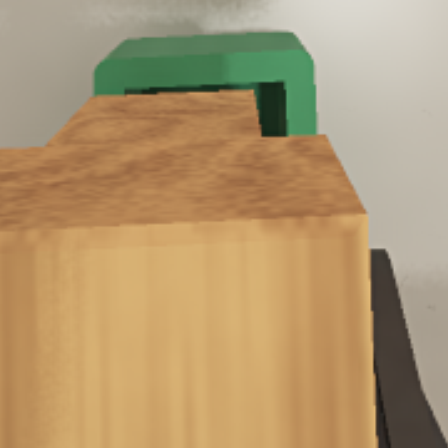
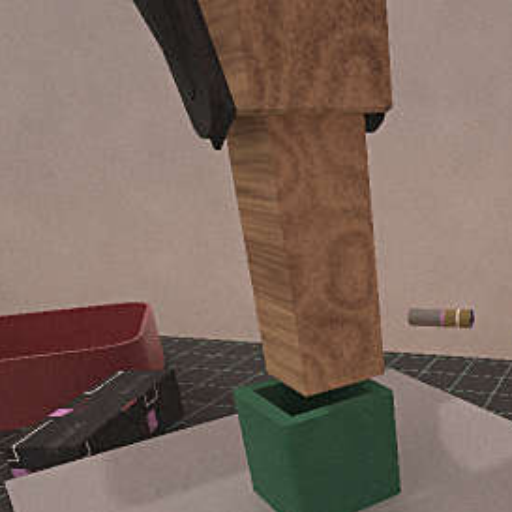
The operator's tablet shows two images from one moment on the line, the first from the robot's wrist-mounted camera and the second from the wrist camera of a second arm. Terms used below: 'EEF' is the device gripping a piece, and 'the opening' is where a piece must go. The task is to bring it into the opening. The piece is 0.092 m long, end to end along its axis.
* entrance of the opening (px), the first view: [207, 166]
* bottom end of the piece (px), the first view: [174, 176]
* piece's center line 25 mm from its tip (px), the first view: [163, 221]
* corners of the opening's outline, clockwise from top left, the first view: [124, 89], [285, 81], [292, 245], [129, 254]
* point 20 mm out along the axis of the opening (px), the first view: [204, 200]
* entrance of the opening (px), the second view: [312, 390]
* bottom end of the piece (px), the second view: [325, 373]
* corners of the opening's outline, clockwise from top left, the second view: [252, 390], [329, 369], [373, 391], [291, 416]
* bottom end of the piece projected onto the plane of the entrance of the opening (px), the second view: [327, 386]
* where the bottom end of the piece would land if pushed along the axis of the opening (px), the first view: [176, 169]
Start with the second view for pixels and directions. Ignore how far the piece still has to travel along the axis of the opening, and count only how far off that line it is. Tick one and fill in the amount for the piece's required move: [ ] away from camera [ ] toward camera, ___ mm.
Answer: Toward camera, 2.3 mm
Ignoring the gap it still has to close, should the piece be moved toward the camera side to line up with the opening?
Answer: Yes
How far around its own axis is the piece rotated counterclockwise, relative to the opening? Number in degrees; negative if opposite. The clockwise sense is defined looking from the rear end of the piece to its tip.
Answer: -1
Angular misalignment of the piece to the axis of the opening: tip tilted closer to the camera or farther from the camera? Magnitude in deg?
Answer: 1° farther
